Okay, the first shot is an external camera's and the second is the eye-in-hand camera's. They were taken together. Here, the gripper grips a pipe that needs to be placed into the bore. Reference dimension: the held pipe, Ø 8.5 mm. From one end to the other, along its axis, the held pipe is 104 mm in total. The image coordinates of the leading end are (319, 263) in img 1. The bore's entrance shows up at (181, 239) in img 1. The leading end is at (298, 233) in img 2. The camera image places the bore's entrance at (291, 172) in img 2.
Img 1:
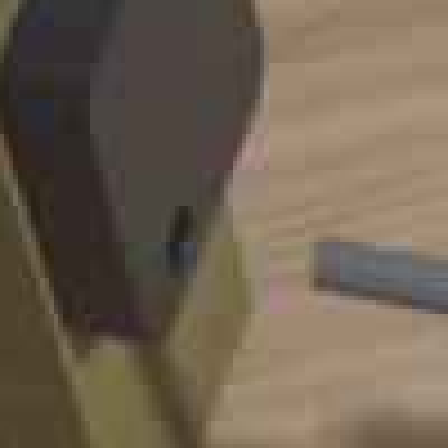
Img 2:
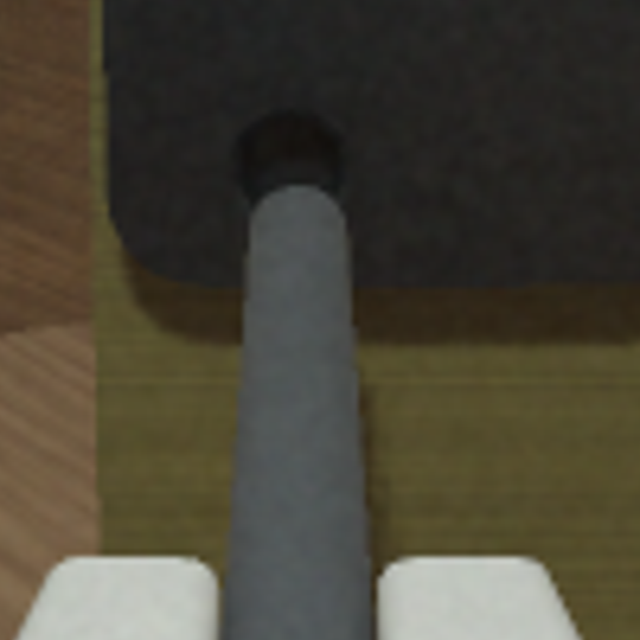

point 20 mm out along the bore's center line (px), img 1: (301, 262)
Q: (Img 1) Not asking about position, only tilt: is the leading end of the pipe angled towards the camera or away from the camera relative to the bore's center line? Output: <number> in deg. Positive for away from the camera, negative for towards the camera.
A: 0
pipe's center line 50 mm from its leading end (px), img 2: (298, 408)
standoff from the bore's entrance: 22.6 mm
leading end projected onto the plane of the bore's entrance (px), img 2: (298, 175)
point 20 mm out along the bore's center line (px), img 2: (290, 222)
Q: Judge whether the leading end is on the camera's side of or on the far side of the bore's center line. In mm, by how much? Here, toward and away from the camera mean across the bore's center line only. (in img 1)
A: far side, 0.6 mm
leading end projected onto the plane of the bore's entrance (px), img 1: (182, 237)
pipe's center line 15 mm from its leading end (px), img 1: (410, 280)
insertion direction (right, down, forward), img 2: [0.00, -0.22, 0.98]
